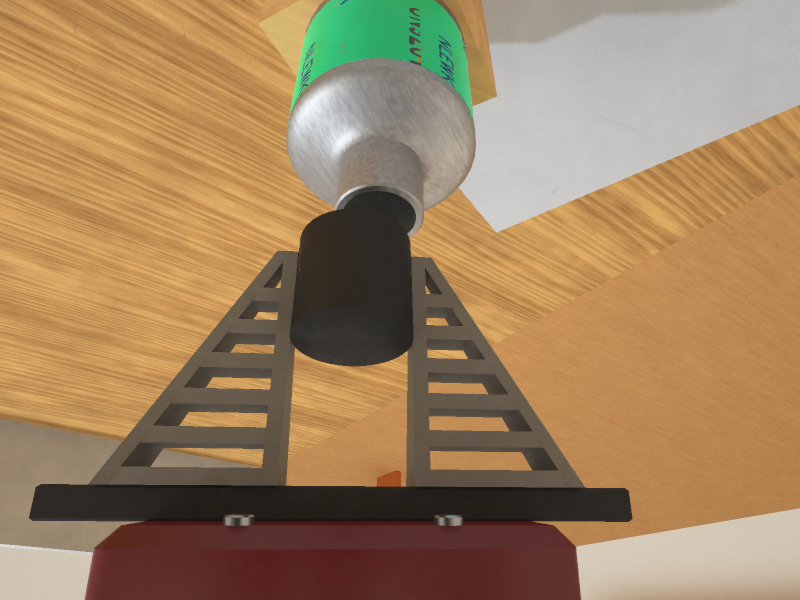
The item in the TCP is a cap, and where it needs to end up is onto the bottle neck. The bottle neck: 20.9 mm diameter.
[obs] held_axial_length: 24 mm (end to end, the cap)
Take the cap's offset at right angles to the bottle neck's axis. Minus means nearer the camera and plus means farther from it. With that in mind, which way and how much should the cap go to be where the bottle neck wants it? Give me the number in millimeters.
-0.9 mm

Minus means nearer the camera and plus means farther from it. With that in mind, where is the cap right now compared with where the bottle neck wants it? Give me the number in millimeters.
+0.9 mm

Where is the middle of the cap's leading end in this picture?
(355,245)

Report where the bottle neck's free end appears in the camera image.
(379,217)

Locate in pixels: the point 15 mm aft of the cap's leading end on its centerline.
(353,301)

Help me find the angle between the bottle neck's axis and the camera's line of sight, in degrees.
47

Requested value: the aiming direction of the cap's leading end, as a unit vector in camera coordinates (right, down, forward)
[-0.02, -0.84, 0.54]

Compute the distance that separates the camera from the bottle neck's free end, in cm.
12.4 cm

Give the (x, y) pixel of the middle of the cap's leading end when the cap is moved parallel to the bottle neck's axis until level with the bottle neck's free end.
(357,219)

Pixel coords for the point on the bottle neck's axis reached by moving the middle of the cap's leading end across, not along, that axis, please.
(378,243)

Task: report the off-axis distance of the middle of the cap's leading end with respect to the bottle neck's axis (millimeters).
5.1
